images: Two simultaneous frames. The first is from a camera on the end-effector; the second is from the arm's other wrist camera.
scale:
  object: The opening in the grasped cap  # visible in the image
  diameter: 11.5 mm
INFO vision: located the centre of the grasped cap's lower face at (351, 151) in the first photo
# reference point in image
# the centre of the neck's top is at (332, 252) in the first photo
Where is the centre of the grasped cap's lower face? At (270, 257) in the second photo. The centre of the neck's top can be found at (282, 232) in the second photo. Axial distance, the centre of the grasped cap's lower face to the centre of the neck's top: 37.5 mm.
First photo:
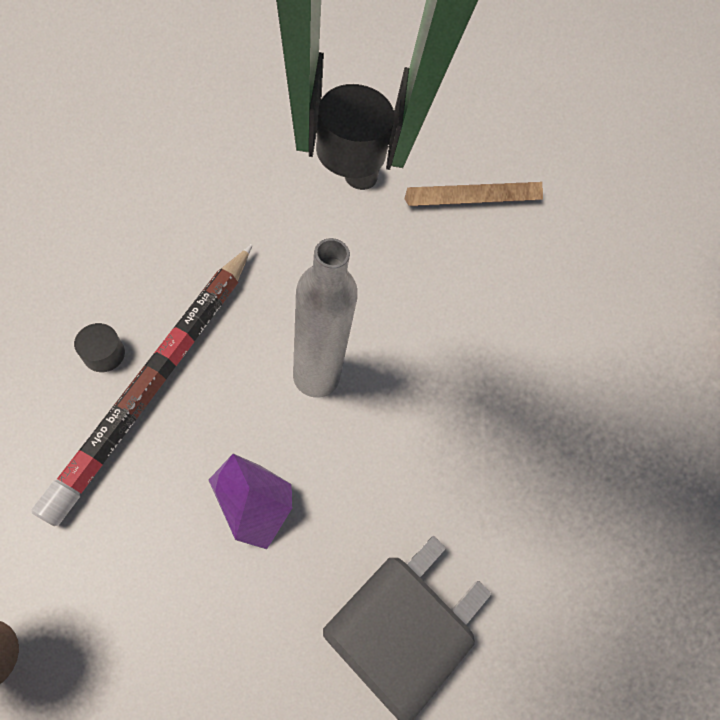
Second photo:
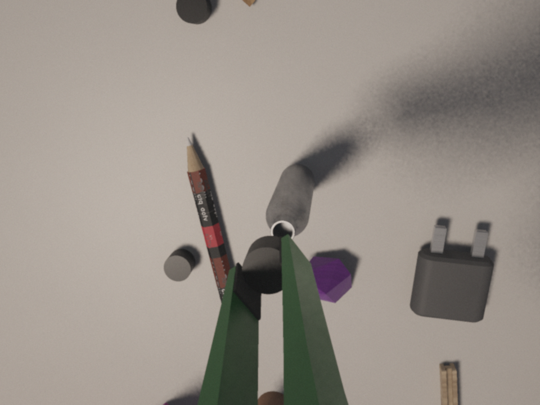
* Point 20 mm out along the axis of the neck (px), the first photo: (337, 208)
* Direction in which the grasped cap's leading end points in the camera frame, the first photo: [-0.12, 0.40, 0.91]
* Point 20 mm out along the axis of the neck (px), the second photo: (277, 249)
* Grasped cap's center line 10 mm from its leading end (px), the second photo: (267, 269)
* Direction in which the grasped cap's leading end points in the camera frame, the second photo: [0.11, -0.27, 0.96]
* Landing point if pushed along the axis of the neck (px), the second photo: (281, 224)
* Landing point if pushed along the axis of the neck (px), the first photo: (338, 244)
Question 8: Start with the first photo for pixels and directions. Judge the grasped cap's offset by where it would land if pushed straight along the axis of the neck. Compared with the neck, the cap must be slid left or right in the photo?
Left
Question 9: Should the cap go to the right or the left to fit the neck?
It should go to the left.
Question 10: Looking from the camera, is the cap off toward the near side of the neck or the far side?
Far side
